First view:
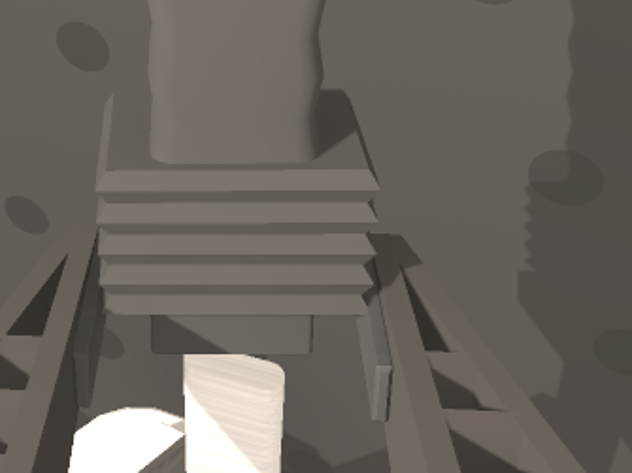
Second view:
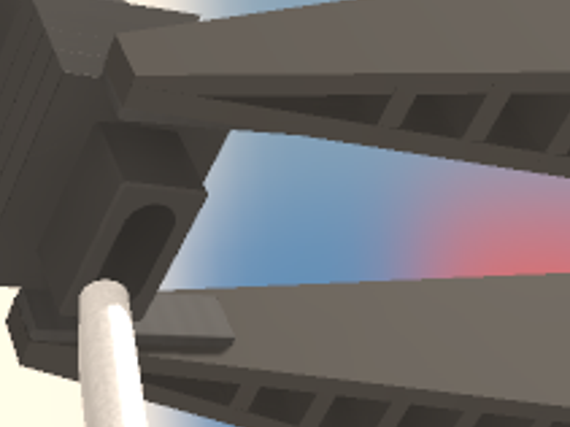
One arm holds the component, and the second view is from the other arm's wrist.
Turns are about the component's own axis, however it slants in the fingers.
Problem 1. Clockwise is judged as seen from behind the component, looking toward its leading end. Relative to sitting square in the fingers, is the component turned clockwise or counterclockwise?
Counterclockwise
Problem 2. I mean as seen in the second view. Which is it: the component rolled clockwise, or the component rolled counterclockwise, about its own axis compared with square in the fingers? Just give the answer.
Clockwise
